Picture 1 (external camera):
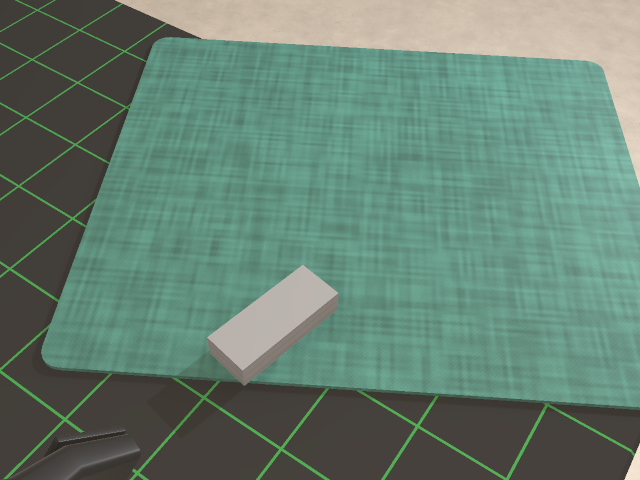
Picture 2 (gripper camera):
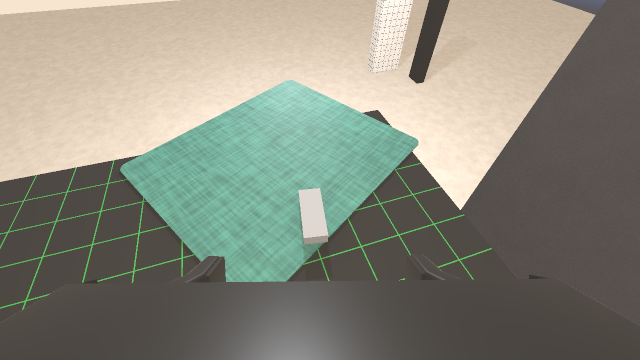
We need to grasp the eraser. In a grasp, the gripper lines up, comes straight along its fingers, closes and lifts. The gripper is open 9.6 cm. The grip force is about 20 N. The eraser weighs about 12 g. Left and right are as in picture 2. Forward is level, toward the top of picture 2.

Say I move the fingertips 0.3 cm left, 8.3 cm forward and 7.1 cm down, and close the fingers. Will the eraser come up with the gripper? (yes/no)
yes

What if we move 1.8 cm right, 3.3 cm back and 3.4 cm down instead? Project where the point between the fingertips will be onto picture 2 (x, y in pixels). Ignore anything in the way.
(347, 355)

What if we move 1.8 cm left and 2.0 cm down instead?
(286, 285)
